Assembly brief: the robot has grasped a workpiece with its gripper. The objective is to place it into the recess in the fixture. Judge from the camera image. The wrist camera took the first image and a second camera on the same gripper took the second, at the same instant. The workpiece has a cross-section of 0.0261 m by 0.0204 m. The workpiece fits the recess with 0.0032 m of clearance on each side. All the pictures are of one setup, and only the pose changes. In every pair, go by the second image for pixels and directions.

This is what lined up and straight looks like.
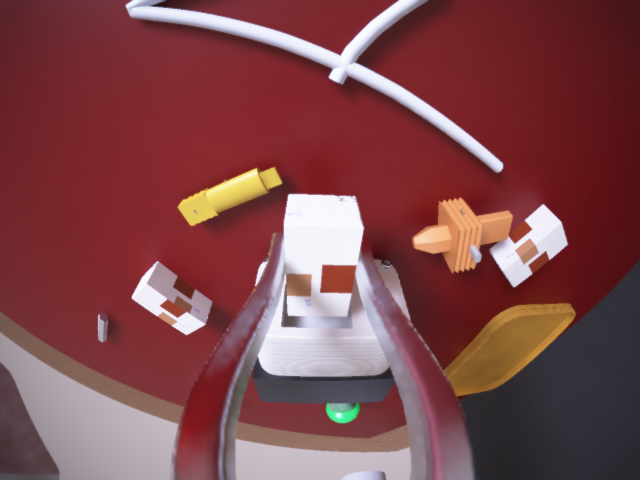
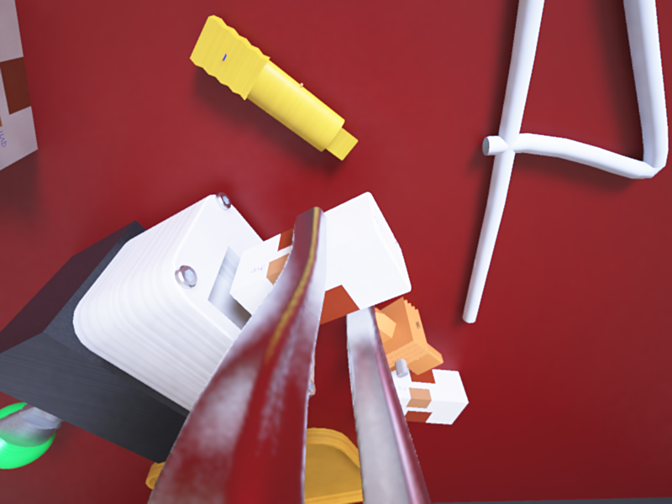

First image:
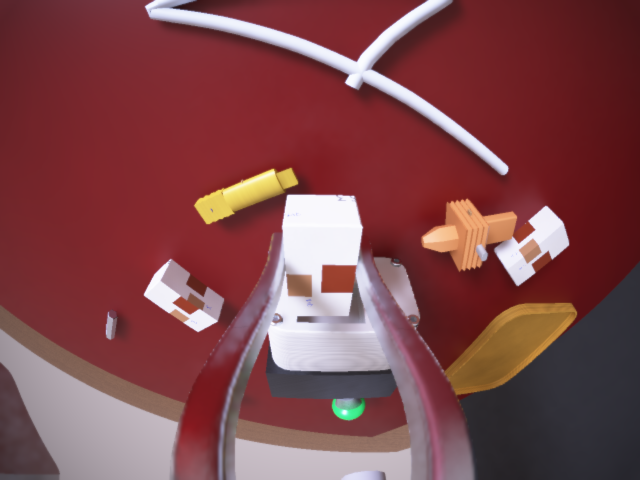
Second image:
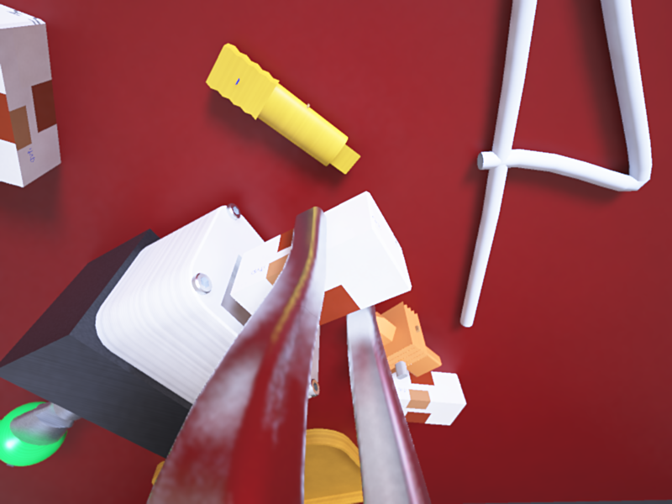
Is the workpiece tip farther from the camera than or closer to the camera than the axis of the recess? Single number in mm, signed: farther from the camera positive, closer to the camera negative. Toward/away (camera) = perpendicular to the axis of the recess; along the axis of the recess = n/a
-7.2

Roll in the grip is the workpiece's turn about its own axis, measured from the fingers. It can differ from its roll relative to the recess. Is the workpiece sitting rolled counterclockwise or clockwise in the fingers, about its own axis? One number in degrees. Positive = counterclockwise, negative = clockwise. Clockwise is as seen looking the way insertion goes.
0.0

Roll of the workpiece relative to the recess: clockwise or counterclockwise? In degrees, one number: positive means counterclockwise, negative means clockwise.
0.5
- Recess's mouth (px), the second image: (258, 305)
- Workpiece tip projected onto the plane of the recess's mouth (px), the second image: (245, 303)
